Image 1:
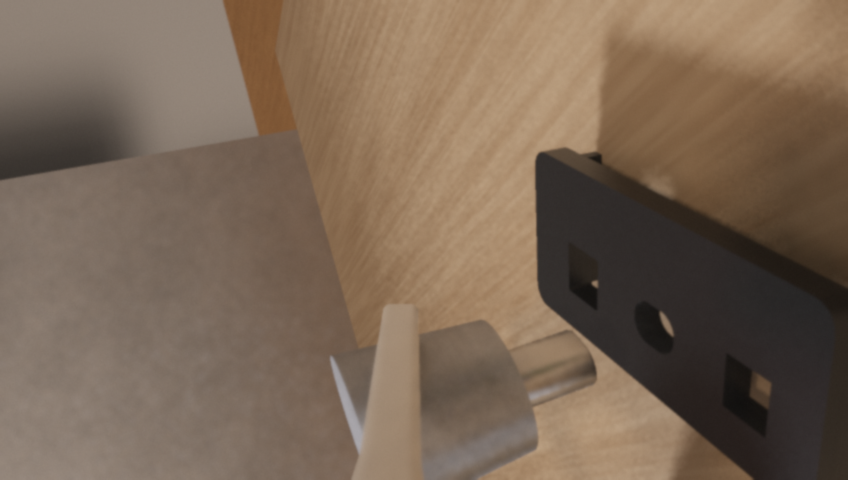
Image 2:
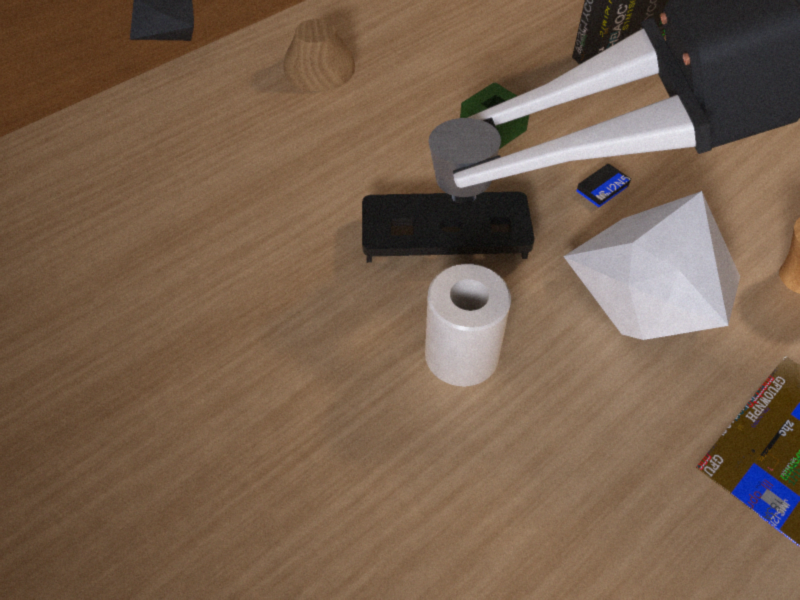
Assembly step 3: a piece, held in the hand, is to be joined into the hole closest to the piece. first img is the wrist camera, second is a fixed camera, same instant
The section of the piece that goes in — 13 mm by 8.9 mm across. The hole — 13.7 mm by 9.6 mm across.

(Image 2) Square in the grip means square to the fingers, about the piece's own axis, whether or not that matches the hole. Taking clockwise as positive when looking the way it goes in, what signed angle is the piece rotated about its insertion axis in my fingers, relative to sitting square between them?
6°
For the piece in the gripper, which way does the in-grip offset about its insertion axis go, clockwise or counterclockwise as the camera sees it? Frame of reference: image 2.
clockwise
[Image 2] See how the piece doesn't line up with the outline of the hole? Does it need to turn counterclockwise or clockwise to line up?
counterclockwise
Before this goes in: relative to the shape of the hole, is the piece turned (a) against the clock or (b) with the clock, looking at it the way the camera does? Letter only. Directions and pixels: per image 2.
b
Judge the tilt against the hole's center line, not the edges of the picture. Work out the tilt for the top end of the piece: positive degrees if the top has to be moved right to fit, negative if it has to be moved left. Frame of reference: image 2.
+3°
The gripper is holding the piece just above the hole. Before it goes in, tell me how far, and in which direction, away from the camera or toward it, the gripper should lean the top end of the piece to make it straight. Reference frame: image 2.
8 degrees, away from the camera
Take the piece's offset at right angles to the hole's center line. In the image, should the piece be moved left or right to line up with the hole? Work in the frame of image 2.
Left
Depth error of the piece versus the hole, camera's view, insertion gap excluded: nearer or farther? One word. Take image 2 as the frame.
farther
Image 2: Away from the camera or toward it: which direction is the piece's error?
Away from the camera.
